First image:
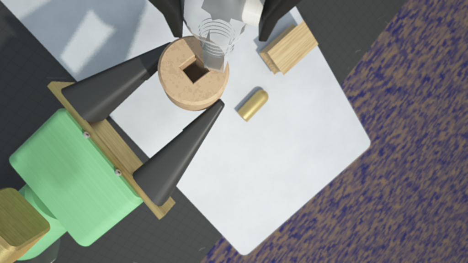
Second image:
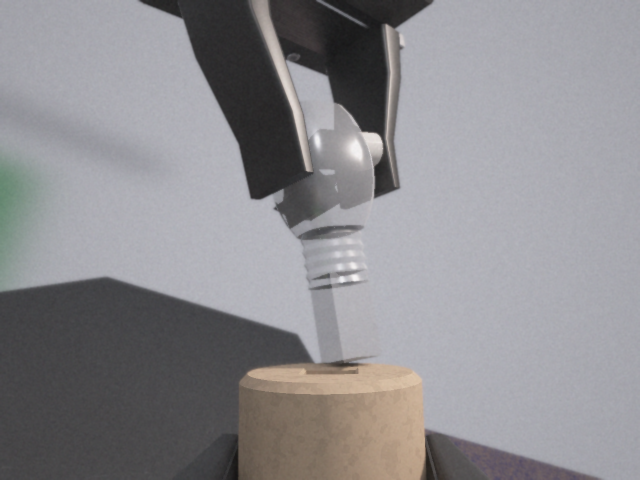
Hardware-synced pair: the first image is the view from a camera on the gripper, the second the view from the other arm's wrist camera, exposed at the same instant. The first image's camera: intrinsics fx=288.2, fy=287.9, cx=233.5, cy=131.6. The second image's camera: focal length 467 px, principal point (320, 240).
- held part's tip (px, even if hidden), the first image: (216, 61)
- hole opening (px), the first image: (194, 68)
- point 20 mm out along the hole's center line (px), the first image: (194, 57)
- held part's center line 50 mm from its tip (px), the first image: (217, 13)
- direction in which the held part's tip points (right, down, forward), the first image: [-0.06, 0.20, 0.98]
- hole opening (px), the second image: (329, 370)
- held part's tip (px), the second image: (351, 359)
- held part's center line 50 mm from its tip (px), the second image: (323, 188)
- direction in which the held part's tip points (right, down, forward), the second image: [0.16, 0.97, -0.19]
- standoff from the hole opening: 0.13 cm
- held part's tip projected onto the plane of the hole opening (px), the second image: (351, 364)
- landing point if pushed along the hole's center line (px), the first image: (216, 62)

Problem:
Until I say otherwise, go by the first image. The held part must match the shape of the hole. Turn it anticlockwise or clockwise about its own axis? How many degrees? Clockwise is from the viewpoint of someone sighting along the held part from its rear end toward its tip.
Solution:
clockwise, 32.6°

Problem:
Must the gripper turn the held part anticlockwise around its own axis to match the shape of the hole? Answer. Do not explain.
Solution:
no

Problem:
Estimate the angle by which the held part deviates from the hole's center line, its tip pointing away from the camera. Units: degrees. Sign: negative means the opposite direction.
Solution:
-6.8

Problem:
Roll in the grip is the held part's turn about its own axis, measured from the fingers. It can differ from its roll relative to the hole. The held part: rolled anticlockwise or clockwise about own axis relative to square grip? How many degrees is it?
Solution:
clockwise, 16.0°

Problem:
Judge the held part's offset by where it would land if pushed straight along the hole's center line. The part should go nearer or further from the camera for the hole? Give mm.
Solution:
Nearer, 5.6 mm.

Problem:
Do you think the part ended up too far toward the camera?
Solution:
No

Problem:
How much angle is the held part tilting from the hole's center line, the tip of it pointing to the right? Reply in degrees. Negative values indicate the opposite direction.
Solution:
4.7

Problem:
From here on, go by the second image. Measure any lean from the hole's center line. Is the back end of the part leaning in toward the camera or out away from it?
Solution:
away
